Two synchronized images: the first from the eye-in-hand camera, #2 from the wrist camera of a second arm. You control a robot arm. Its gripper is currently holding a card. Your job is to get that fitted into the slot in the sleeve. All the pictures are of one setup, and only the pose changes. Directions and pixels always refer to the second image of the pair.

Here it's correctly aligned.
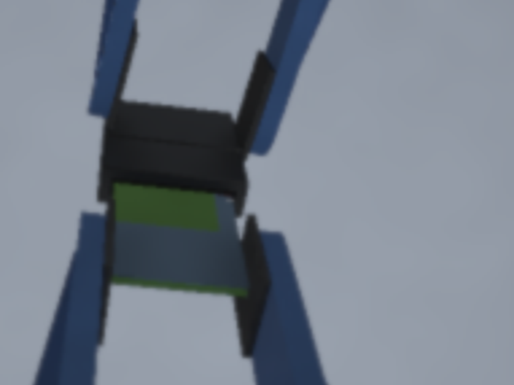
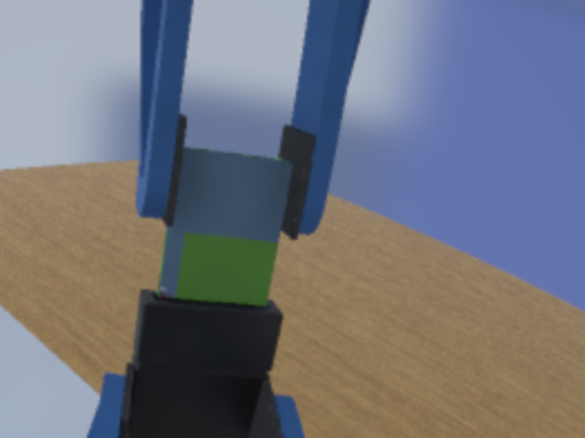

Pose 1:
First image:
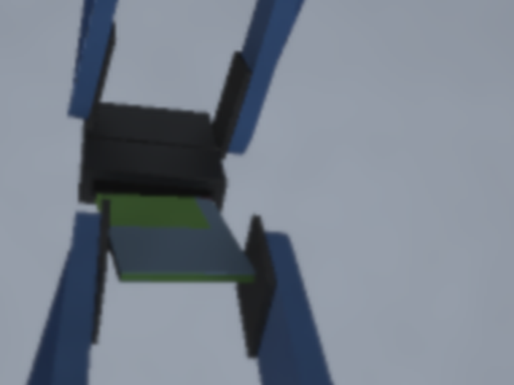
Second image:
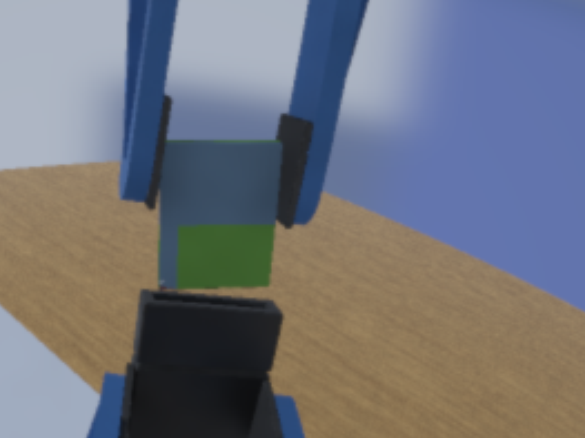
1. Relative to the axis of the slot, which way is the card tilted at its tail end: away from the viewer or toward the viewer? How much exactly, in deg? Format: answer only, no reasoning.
toward, 8 degrees
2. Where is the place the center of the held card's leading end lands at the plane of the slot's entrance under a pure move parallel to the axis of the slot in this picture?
(211, 300)

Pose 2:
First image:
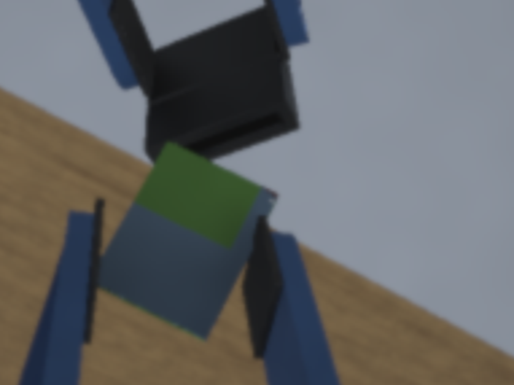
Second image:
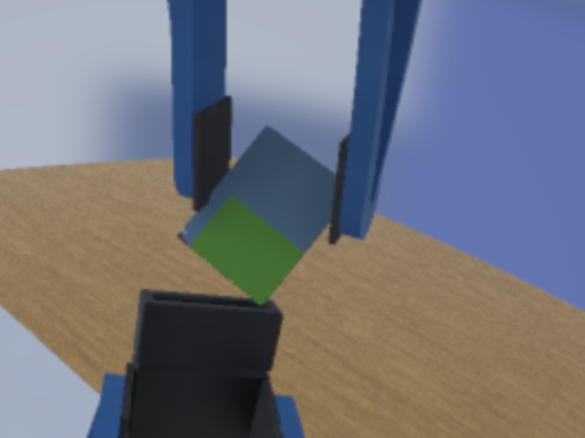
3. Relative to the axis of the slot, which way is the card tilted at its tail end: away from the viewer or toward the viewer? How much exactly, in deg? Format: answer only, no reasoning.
away, 15 degrees
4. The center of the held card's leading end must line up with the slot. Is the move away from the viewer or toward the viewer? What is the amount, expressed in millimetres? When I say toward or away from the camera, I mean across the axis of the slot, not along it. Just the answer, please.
toward, 2 mm
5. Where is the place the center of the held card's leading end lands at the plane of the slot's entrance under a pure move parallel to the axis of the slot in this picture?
(213, 298)

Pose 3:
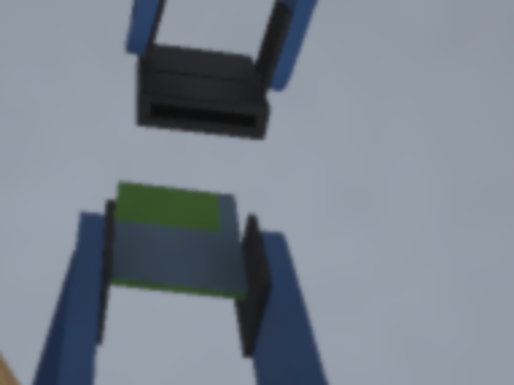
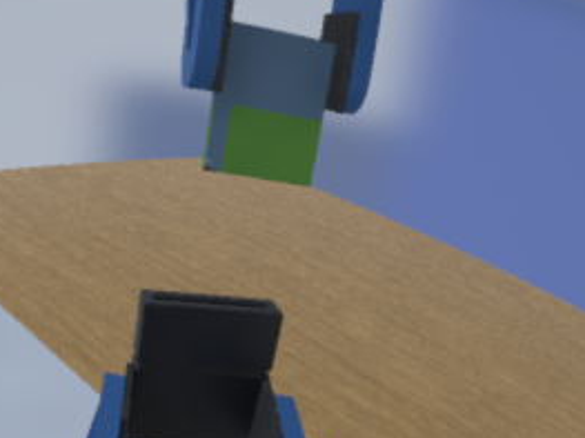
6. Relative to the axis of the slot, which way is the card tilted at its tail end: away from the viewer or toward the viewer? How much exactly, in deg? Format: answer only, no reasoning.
away, 2 degrees
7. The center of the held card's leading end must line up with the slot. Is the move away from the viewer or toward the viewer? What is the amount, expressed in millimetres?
toward, 7 mm
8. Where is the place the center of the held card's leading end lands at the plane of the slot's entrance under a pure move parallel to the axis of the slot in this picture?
(236, 294)
